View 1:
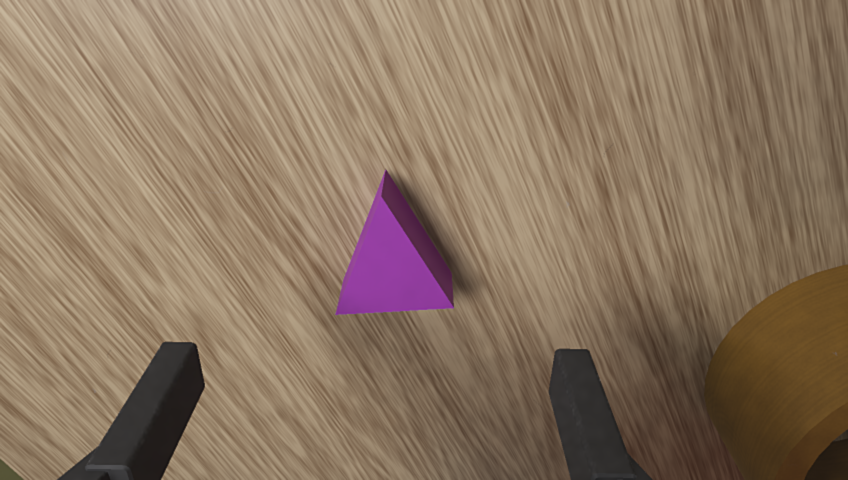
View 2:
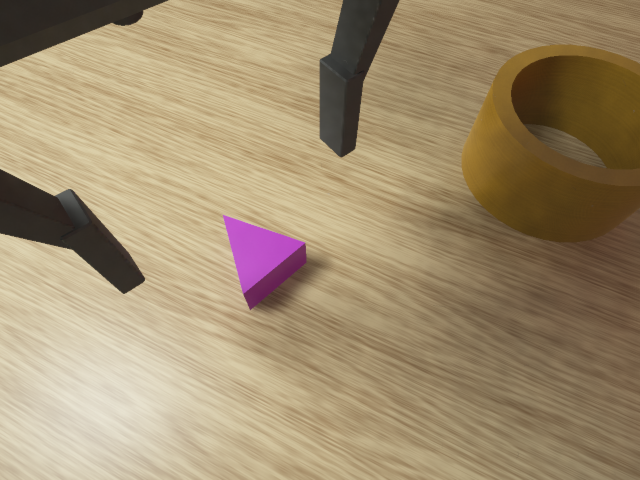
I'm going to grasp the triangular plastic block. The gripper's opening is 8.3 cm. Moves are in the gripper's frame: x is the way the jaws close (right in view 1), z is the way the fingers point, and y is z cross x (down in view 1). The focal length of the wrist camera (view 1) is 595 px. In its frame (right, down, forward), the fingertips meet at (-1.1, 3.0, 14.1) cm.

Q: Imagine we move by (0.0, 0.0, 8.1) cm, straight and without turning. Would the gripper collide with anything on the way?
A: Yes

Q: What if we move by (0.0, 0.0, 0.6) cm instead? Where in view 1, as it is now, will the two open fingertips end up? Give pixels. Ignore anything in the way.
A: (209, 349) and (546, 355)

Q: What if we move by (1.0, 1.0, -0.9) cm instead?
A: (240, 425) and (596, 431)

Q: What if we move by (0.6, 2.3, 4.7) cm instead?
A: (280, 325) and (535, 330)

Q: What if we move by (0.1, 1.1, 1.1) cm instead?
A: (227, 371) and (543, 377)
